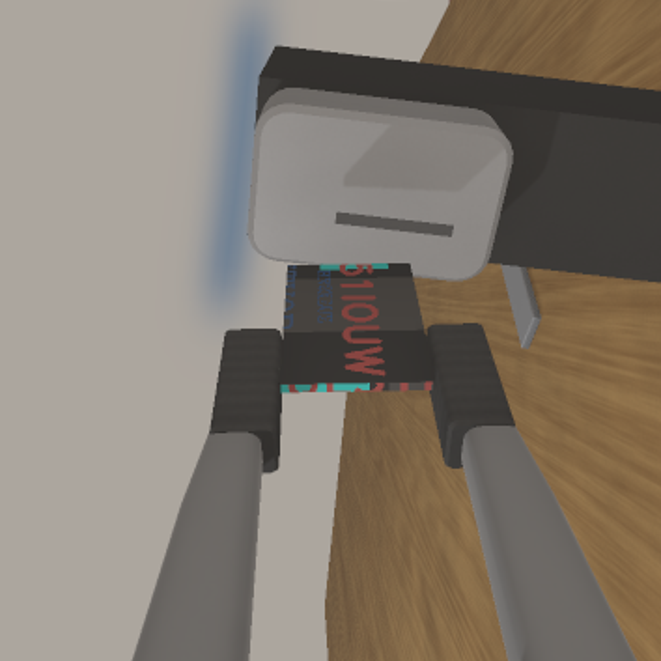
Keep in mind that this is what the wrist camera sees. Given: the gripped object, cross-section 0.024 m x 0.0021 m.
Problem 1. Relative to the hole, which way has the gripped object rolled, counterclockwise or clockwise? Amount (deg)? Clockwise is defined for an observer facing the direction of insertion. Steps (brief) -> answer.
Across its leading end, its midline runs from (287, 269) to (409, 266)
Matched to the hole, that would run from (287, 262) to (408, 273)
So it's rolled about 7° counterclockwise
Answer: counterclockwise, 7°
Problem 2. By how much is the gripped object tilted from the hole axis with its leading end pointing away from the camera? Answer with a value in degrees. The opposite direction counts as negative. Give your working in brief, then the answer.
Leading end at (348, 267)
30 mm back along its center line: (356, 378)
If it were straight, that would be at (349, 363)
The difference has a component of 15.9 px farther from the camera
At about 5.25 px/mm, that's 15.9 / 5.25 = 3.0 mm
Its back end leans asin(3.0 / 30) = 6° that way, so its leading end points closer to the camera
Answer: -6
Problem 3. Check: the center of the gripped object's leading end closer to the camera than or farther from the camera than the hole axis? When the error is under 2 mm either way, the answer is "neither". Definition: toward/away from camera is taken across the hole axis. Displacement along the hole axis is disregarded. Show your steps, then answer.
Leading end at (348, 267), hole at (394, 224)
Gap along the axis ≈ 10.5 mm
Pushed straight in, it lands at (348, 243)
Its miss has a component of 15.6 px farther from the camera
Scale that way ≈ 4.27 px/mm
Offset = 15.6 / 4.27 = 3.7 mm
Answer: farther
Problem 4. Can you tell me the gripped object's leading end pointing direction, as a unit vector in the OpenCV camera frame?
[-0.01, -0.48, 0.88]
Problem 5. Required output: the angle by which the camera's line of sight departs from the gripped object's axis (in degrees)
35°
